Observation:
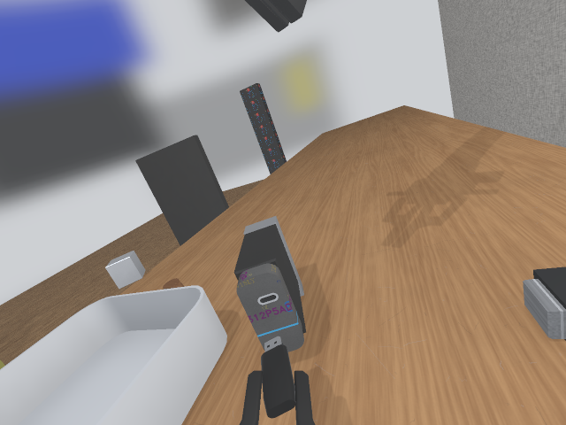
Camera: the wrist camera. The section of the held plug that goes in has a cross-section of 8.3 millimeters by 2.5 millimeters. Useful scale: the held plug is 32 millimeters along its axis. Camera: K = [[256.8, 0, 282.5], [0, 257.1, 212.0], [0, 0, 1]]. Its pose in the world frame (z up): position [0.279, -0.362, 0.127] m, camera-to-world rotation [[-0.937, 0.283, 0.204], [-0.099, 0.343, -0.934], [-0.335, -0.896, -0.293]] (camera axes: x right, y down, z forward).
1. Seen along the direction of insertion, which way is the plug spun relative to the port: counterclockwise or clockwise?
It's spun counterclockwise.
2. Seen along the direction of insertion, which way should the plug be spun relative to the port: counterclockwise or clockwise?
It should be spun clockwise.
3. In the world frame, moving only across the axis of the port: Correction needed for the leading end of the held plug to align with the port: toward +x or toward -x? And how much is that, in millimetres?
1.6 mm -x
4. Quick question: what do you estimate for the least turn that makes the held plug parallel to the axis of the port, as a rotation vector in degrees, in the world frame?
[0, 0, -6]
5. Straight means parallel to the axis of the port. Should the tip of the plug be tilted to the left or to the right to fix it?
The tip should be tilted to the right.
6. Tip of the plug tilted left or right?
Left
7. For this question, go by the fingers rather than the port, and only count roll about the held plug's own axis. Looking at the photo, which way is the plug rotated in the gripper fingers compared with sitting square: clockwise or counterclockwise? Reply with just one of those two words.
counterclockwise
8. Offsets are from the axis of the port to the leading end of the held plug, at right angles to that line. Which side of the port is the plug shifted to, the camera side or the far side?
The far side, 10.9 mm.
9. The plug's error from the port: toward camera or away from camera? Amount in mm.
Away from camera, 10.9 mm.
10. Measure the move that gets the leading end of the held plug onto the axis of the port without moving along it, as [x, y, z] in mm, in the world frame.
[-1.6, -0.2, 11.0]
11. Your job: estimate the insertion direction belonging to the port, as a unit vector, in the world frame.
[0.14, -0.99, 0.00]
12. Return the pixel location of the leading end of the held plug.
(272,340)
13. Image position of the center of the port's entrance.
(268,298)
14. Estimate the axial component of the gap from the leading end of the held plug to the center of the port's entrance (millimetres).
16.5
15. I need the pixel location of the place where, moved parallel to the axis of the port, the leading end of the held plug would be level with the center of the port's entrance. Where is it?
(272,316)
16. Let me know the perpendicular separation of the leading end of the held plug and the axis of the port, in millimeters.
11.1
